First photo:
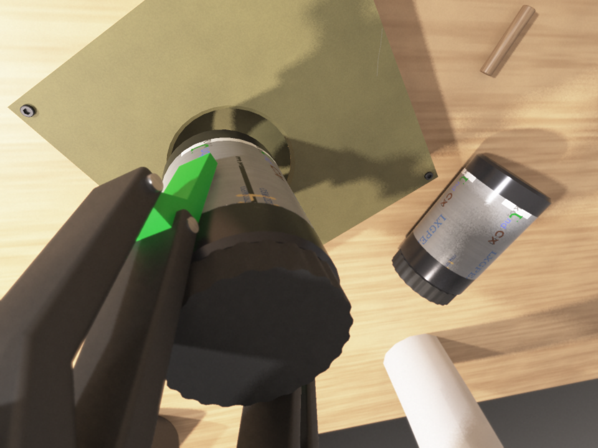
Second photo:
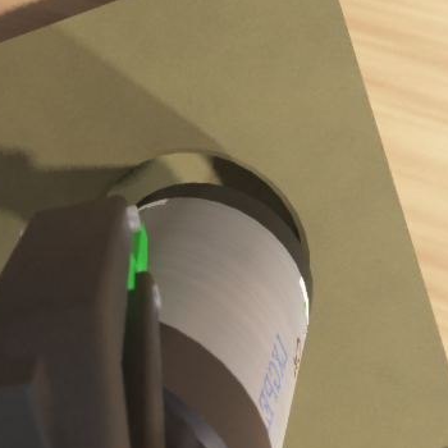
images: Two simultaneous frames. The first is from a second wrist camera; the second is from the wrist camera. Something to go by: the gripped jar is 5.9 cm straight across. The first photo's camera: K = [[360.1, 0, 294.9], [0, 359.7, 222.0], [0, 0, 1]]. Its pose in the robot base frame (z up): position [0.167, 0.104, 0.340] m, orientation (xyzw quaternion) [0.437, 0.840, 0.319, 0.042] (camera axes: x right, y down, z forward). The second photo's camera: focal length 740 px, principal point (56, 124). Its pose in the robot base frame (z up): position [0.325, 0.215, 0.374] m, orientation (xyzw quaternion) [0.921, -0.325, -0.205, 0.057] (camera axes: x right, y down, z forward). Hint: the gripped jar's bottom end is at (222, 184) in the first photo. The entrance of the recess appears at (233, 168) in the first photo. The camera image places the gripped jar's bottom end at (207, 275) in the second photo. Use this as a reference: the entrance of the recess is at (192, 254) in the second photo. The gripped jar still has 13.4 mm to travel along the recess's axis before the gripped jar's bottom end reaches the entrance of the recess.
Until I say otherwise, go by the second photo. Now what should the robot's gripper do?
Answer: Swing the gripped jar's back end 3 degrees right and 3 degrees toward the camera, pivoting on its leading end. Shift the gripped jar 6.4 mm left. Then push it straight in.
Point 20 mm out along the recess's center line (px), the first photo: (236, 186)
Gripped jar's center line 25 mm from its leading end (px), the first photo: (228, 207)
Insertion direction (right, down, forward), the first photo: [-0.21, -0.57, 0.79]
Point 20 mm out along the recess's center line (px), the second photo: (180, 282)
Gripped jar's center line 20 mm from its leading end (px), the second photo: (190, 308)
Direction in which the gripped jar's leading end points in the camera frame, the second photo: [0.40, -0.27, 0.87]
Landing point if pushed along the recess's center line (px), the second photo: (214, 257)
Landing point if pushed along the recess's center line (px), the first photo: (221, 172)
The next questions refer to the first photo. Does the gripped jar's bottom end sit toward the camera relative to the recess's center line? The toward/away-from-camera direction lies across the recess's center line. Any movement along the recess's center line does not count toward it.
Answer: No
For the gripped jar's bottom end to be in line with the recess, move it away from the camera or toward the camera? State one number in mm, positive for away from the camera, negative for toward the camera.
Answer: -1.4
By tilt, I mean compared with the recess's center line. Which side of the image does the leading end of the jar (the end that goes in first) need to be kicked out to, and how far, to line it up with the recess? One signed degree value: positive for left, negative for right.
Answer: -4°
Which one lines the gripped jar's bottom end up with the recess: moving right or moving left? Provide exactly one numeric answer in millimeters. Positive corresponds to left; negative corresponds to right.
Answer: -6.6
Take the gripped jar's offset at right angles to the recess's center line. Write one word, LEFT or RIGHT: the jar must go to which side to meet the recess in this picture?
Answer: RIGHT
